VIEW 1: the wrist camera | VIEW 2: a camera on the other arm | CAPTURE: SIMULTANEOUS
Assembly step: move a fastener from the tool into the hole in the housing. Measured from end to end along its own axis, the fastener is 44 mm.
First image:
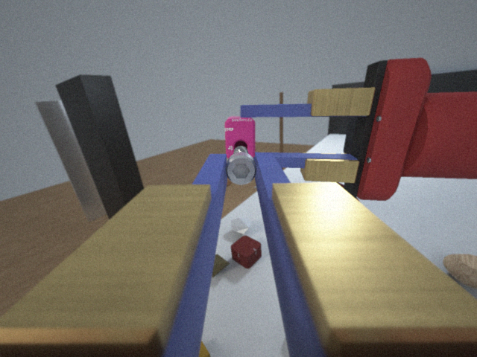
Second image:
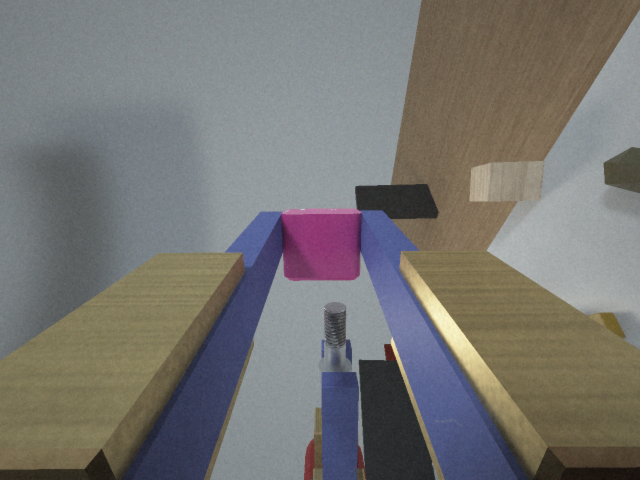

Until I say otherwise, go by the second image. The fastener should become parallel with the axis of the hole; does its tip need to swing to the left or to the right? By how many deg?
0.0°
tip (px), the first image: [240, 152]
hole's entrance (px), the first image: [240, 147]
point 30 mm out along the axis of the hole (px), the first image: [240, 156]
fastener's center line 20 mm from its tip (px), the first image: [240, 159]
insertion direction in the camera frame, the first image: [0.01, -0.37, 0.93]
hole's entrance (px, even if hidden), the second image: [335, 272]
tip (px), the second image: [335, 306]
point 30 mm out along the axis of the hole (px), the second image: [335, 325]
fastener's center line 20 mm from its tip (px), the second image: [335, 340]
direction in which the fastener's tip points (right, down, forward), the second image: [-0.01, -0.98, -0.21]
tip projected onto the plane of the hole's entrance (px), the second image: [335, 272]
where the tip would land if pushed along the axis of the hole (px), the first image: [240, 147]
